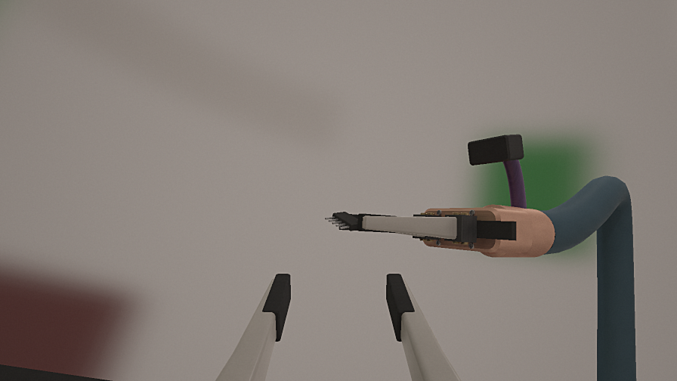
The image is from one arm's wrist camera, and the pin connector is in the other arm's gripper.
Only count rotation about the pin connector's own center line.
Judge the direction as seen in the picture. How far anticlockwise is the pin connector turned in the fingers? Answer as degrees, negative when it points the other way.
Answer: -26

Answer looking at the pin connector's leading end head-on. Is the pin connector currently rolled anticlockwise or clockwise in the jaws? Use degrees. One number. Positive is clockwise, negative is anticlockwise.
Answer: 26

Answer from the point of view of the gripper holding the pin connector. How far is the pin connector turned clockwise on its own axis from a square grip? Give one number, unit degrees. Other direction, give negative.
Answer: -26

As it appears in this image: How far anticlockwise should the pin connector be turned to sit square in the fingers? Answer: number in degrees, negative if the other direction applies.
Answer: 26
